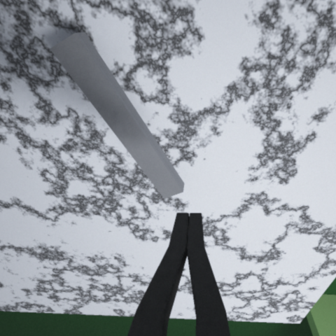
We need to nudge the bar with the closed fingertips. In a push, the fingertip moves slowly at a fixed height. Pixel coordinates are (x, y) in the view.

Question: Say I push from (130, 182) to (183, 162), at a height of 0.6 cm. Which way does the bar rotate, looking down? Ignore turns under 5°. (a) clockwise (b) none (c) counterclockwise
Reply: c
